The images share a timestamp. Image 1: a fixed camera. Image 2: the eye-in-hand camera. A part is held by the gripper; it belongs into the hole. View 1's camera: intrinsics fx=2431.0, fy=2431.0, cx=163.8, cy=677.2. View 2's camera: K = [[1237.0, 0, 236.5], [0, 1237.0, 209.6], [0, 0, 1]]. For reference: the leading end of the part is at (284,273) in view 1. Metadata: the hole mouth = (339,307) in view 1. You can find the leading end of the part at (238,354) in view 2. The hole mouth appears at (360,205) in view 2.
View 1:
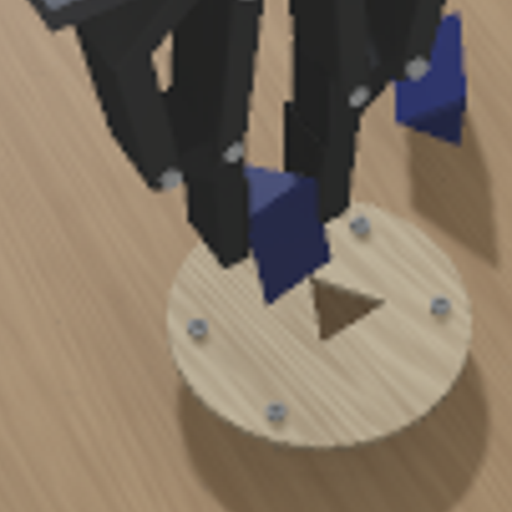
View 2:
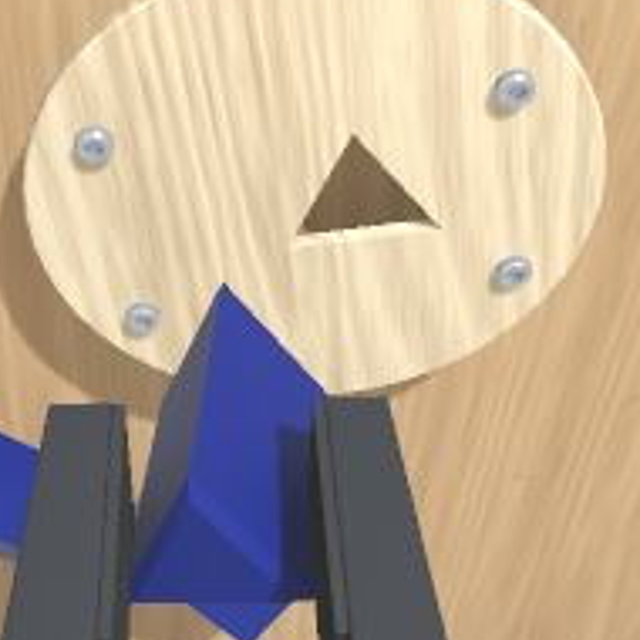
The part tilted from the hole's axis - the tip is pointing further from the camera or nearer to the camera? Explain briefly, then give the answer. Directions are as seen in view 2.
Tip at (238,354)
30 mm back along its center line: (207,563)
If it were straight, that would be at (248,587)
The difference has a component of 23.7 px nearer to the camera
At about 5.92 px/mm, that's 23.7 / 5.92 = 4.0 mm
Its rear end leans asin(4.0 / 30) = 8° that way, so its tip points further from the camera
Final answer: Further

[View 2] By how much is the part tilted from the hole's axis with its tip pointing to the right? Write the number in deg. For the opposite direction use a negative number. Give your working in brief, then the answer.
Tip at (238,354)
30 mm back along its center line: (207,563)
If it were straight, that would be at (248,587)
The difference has a component of 36.9 px to the left
At about 10.49 px/mm, that's 36.9 / 10.49 = 3.5 mm
Its rear end leans asin(3.5 / 30) = 7° that way, so its tip points to the right
Final answer: +7

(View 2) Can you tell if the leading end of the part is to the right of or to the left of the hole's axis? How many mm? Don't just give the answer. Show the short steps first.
Tip at (238,354), hole at (360,205)
Gap along the axis ≈ 24.9 mm
Pushed straight in, it lands at (232,210)
Its miss has a component of 128.0 px to the left
Scale that way ≈ 7.74 px/mm
Offset = 128.0 / 7.74 = 16.5 mm
Final answer: Left, 16.5 mm
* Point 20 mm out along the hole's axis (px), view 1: (343,256)
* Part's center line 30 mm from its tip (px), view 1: (265,188)
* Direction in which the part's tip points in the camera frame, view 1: [0.18, 0.49, 0.85]
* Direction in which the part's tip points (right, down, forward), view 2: [0.10, -0.56, 0.82]
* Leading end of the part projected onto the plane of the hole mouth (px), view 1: (281,335)
